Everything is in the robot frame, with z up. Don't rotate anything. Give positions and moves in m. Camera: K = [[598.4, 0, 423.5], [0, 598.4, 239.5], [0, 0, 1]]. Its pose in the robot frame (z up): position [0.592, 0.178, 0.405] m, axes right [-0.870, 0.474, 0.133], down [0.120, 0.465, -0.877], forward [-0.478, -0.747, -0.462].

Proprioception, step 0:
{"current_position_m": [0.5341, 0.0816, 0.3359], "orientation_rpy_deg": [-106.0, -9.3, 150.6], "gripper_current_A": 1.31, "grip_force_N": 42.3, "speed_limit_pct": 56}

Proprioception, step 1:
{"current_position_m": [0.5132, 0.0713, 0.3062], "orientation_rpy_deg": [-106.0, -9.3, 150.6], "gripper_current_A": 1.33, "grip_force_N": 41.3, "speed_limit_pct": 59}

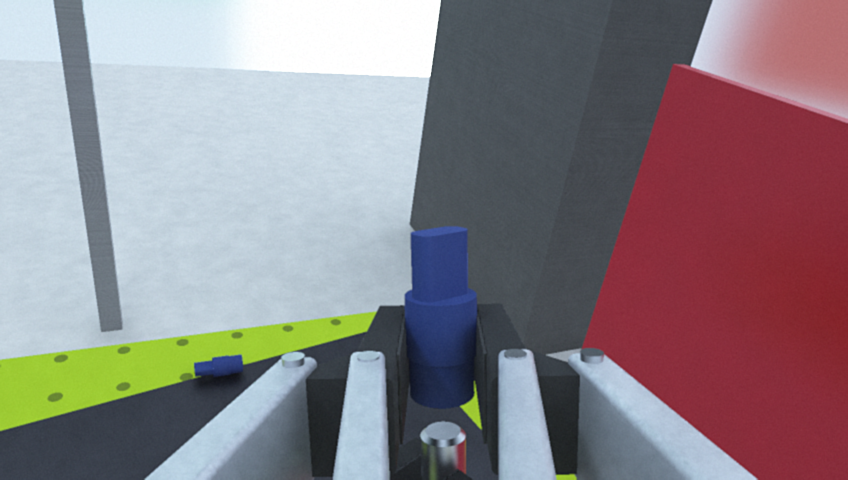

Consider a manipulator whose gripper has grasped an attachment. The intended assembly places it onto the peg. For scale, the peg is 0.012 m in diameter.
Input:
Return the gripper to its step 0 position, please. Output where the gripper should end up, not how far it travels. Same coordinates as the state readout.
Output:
[0.5341, 0.0816, 0.3359]

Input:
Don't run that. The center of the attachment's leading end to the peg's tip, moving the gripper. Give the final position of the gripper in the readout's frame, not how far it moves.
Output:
[0.5132, 0.0746, 0.2963]

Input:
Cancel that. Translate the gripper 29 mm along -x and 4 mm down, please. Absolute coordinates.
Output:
[0.4842, 0.0713, 0.3022]
